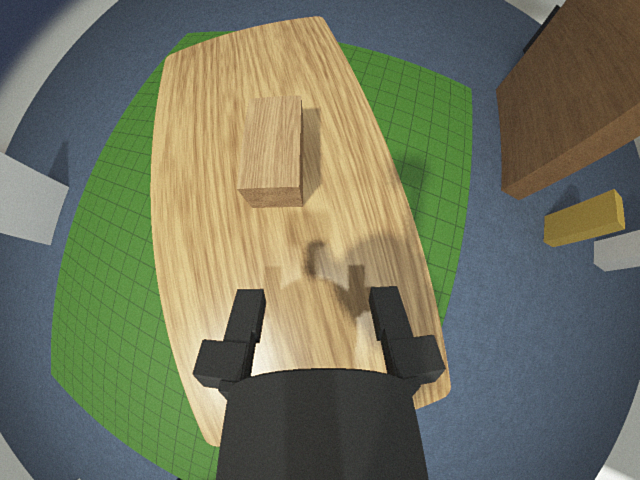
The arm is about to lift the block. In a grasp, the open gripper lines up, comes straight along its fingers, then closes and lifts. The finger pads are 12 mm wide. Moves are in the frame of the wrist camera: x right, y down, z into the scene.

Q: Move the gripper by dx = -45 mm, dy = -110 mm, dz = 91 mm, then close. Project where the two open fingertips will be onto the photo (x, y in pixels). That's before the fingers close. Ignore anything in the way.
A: (242, 164) and (304, 161)

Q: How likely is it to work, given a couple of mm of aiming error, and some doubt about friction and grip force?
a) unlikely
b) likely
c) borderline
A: b
